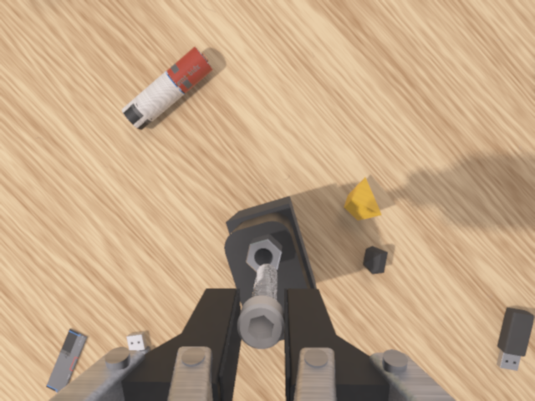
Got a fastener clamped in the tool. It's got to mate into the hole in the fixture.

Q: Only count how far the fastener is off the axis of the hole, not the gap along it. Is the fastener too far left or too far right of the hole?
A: right
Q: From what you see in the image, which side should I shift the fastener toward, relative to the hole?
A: The left
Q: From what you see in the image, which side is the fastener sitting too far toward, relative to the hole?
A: The right
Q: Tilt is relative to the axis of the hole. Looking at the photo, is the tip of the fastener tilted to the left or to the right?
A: To the left.
